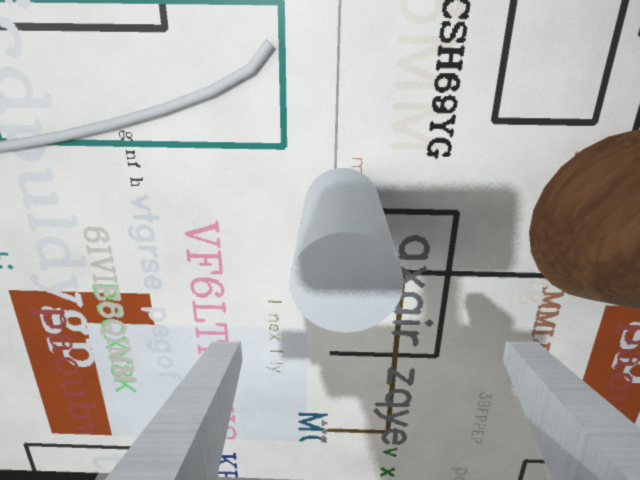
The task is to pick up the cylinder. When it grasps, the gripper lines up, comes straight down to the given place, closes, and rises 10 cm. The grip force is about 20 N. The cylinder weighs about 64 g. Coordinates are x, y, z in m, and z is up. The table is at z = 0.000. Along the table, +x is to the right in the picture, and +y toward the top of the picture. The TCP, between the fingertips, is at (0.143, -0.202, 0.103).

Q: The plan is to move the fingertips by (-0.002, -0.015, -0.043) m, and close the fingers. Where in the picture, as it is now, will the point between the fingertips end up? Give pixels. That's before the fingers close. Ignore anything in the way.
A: (355, 309)

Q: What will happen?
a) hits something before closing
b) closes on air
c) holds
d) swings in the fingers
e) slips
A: e

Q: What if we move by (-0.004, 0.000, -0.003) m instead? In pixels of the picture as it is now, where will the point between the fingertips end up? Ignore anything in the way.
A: (357, 343)

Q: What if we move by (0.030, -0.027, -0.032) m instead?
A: (447, 359)

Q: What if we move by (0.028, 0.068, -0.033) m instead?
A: (482, 58)
